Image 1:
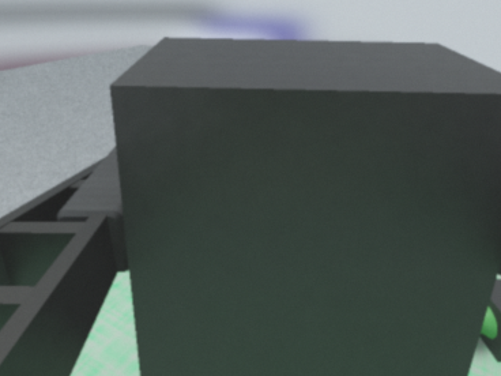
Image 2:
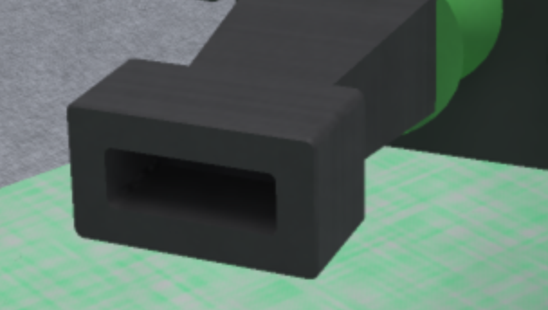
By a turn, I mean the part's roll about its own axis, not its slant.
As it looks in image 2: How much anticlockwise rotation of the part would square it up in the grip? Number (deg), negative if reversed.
-3
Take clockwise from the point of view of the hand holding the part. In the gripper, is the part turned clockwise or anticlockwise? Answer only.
Clockwise
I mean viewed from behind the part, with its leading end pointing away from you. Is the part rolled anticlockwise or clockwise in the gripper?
Clockwise
